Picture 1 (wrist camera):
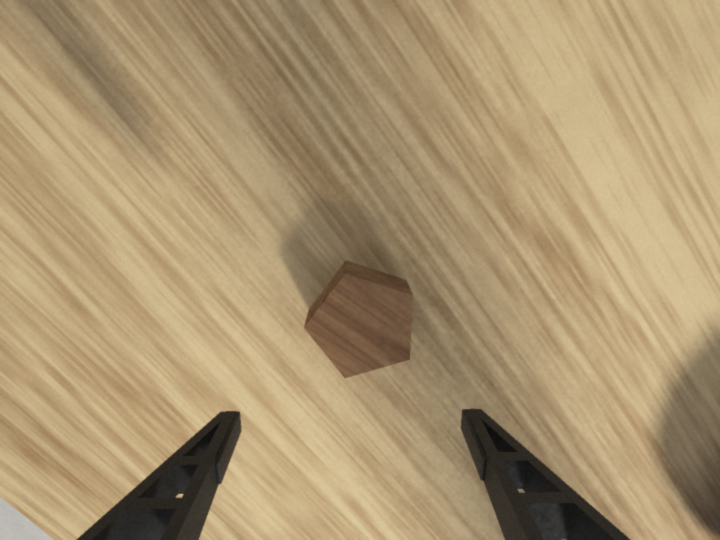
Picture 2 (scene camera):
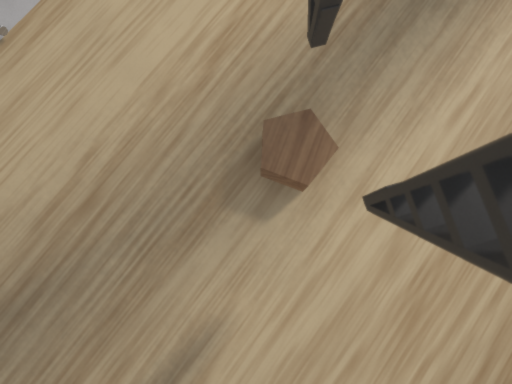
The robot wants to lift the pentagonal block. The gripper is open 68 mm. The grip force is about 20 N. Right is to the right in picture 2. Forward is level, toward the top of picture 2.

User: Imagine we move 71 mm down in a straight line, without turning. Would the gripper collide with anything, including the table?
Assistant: Yes
